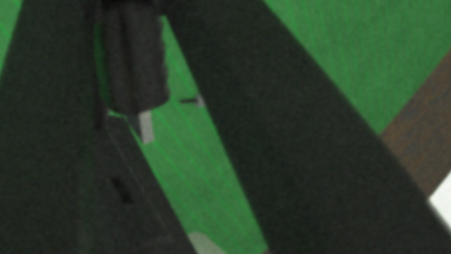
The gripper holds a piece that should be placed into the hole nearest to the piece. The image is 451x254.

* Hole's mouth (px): [121, 189]
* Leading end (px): [140, 131]
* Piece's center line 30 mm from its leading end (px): [126, 35]
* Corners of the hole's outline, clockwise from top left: [109, 176], [119, 175], [135, 203], [124, 204]

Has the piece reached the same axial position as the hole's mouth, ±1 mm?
No
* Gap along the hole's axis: 22 mm
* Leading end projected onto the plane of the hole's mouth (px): [121, 189]
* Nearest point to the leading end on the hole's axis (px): [140, 132]
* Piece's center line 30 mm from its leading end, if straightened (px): [169, 35]

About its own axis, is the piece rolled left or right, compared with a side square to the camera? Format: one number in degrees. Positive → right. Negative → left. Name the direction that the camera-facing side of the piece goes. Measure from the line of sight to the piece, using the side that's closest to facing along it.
19

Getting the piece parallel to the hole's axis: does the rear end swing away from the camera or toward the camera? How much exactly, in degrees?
Away, 5°

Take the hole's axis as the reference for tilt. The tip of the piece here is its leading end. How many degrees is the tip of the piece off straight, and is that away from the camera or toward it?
5°, away from the camera

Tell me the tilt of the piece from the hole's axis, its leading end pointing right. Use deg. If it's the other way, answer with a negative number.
19

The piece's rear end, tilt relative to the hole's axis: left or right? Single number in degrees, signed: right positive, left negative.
-19
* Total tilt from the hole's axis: 20°
